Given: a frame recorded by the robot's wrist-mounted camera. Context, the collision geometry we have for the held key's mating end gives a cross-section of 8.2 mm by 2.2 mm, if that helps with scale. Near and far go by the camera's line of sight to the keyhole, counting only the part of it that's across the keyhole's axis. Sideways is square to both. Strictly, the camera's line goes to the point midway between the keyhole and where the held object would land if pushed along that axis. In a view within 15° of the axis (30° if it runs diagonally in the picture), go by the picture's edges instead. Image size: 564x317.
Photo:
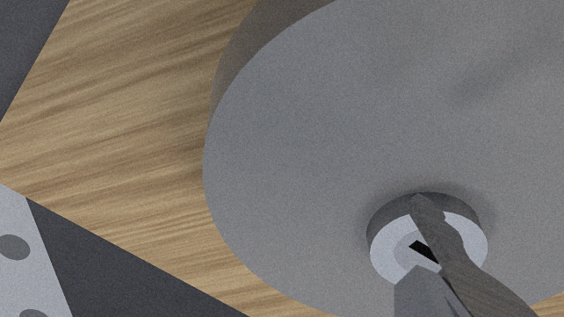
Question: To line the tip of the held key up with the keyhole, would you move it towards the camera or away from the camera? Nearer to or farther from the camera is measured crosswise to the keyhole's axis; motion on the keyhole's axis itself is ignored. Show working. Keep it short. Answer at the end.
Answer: Leading end at x=419, y=200, keyhole at x=427, y=252
Gap along the axis ≈ 14.5 mm
Pushed straight in, it lands at x=405, y=153
Its miss has a component of 101.5 px towards the camera
Scale that way ≈ 3.56 px/mm
Offset = 101.5 / 3.56 = 28.5 mm
Answer: away
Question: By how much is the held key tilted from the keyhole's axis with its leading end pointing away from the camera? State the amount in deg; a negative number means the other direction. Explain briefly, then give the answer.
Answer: Leading end at x=419, y=200
20 mm back along its center line: x=469, y=276
If it were straight, that would be at x=444, y=282
The difference has a component of 0.1 px towards the camera
At about 4.42 px/mm, that's 0.1 / 4.42 = 0.0 mm
Its rear end leans asin(0.0 / 20) = 0° that way
Answer: 0
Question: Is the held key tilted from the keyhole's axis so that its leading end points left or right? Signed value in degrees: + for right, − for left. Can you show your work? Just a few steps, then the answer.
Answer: Leading end at x=419, y=200
20 mm back along its center line: x=469, y=276
If it were straight, that would be at x=444, y=282
The difference has a component of 26.0 px right
At about 6.84 px/mm, that's 26.0 / 6.84 = 3.8 mm
Its rear end leans asin(3.8 / 20) = 11° that way, so its leading end points left
Answer: -11
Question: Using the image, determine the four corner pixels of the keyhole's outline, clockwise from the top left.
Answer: x=407, y=246, x=416, y=239, x=447, y=257, x=438, y=264
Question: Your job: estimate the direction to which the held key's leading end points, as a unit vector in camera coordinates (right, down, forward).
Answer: [-0.02, -0.49, 0.87]
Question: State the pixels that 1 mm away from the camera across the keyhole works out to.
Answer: 3.2
